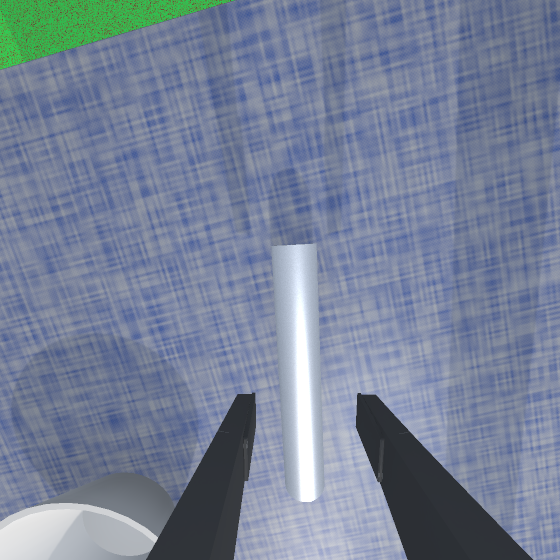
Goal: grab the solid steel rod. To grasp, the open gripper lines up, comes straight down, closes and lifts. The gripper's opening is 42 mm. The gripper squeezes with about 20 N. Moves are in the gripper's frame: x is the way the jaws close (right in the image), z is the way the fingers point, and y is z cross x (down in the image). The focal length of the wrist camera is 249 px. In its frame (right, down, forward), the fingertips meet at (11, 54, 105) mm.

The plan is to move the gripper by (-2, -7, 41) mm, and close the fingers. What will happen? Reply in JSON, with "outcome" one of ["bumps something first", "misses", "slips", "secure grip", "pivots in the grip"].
{"outcome": "secure grip"}

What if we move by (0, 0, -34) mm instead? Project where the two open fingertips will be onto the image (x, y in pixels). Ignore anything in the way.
(243, 487) and (391, 489)

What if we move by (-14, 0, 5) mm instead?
(224, 401) and (320, 401)

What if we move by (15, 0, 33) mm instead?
(289, 369) and (365, 370)

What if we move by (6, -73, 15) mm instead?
(271, 233) and (367, 233)

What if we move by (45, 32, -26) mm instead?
(385, 551) and (512, 552)
